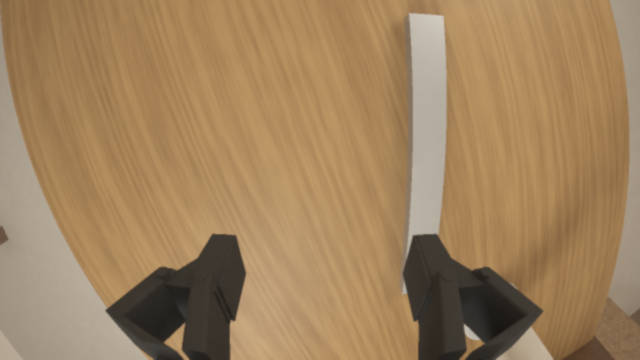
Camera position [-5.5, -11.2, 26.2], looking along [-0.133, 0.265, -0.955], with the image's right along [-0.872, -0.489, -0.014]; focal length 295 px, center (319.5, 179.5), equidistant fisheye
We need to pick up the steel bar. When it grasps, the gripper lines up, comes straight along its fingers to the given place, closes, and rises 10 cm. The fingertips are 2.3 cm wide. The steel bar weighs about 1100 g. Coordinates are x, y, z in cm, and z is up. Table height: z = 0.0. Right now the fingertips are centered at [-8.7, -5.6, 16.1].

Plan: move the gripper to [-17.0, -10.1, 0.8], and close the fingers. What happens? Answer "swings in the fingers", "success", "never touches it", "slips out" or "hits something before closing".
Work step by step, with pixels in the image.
Open fingertips: [391, 165] and [459, 166]
Their height above the table: 0.8 cm
Way in: clear.
The fingers overlap it by 1.2 cm from their tips.
Width at the pads: 3.2 cm
Once gripped, the pads press on it head-on.
Weight: about 1100 g
Center of mass: [425, 167]
The pads can hold that.
Answer: success

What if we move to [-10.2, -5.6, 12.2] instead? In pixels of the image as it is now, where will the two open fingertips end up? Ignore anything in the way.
[285, 230] and [411, 228]

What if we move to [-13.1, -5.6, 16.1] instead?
[333, 298] and [475, 288]

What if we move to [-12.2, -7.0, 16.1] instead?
[332, 267] and [482, 258]

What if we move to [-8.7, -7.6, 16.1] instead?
[261, 217] and [435, 216]
